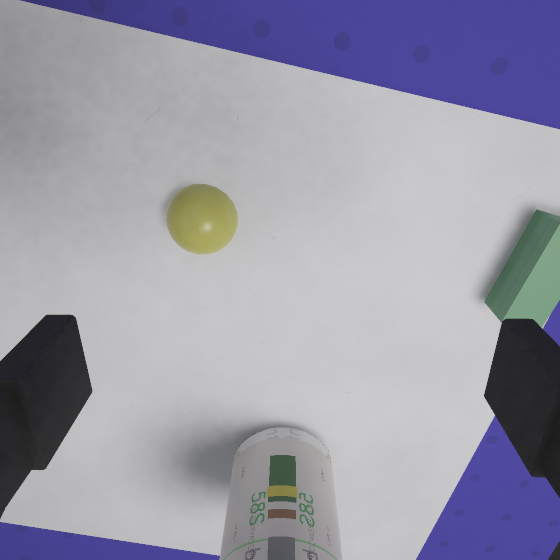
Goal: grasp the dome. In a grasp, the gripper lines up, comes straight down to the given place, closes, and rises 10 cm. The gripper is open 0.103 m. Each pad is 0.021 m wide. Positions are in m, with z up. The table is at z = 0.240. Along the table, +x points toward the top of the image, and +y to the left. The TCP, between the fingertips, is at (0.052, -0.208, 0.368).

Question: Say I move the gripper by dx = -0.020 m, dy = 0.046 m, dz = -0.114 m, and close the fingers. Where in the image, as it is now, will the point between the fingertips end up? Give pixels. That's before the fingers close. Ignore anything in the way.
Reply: (197, 257)

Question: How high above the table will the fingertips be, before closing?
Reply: 0.013 m

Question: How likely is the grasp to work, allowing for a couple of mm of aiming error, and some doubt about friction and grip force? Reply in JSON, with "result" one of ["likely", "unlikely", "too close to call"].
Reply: {"result": "unlikely"}
